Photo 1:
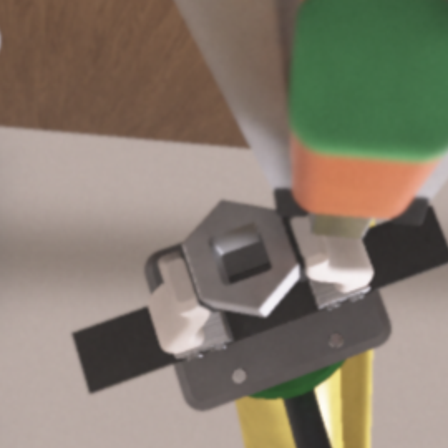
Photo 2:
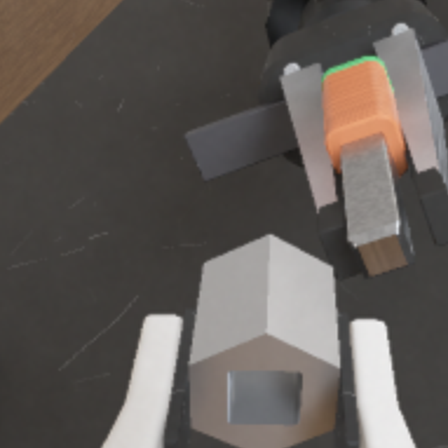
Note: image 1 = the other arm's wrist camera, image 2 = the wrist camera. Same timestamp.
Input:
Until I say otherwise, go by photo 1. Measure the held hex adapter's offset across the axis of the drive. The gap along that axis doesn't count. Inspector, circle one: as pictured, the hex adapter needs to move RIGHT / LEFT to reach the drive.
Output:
Right

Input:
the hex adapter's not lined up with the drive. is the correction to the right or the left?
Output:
to the right

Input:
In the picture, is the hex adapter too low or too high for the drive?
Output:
It's too low in the picture.

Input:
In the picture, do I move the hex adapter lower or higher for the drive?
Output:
Move it higher in the picture.
